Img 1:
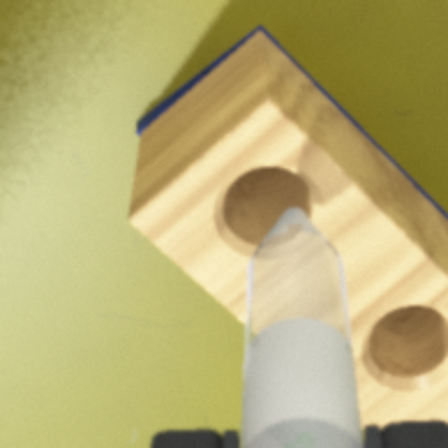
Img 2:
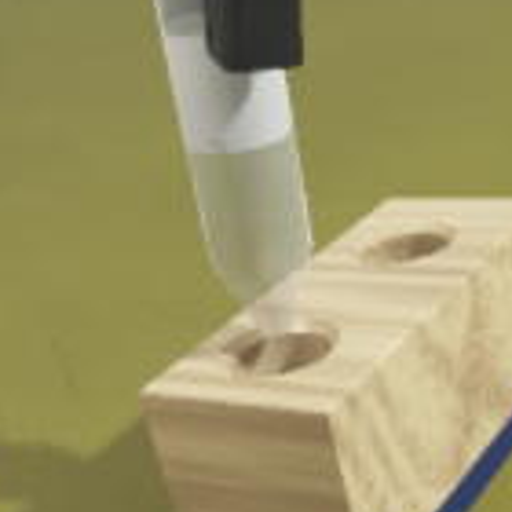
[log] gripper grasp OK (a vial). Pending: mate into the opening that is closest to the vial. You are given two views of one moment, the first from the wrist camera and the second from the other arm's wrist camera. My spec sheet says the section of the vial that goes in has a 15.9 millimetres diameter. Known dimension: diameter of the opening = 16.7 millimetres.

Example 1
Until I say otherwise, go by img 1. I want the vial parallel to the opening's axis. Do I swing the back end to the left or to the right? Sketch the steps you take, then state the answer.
Tip at [294, 217]
30 mm back along its center line: [298, 345]
If it were straight, that would be at [313, 337]
The difference has a component of 15.2 px to the left
At about 6.72 px/mm, that's 15.2 / 6.72 = 2.3 mm
Its back end leans asin(2.3 / 30) = 4° that way, so its tip points to the right
Answer: Right

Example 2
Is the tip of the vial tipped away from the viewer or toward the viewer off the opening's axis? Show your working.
If it were straight, the vial would be seen about 35° from end-on
It's seen about 37° from end-on
Its back end leans 37 - 35 = 2° away from the viewer, so its tip points toward the viewer
Answer: Toward

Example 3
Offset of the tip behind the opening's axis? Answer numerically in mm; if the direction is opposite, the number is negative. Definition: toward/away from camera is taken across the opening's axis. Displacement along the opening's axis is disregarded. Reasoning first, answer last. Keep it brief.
Img 1: tip at [294, 217], opening at [268, 212]
Img 2: tip at [276, 333], opening at [278, 347]
Let g be the gap along the axis, d the offset away from img 1's camera, and s the offset to the right in img 1
s ≈ 4.5 mm
In img 1 it looks 1.4 mm out along the axis: 0.56 g + 0.83 d - 0.02 s = 1.4
In img 2 it looks 2.2 mm out along the axis: 0.91 g + 0.11 d + 0.39 s = 2.2
Solving: g = 0.3 mm, d = 1.6 mm
Answer: 1.6
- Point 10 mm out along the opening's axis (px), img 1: [272, 246]
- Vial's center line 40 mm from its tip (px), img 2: [230, 90]
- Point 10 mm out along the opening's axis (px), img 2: [263, 289]
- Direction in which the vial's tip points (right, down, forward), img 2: [0.12, 0.88, 0.47]
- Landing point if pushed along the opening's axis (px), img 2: [277, 335]
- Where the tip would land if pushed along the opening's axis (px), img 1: [294, 216]
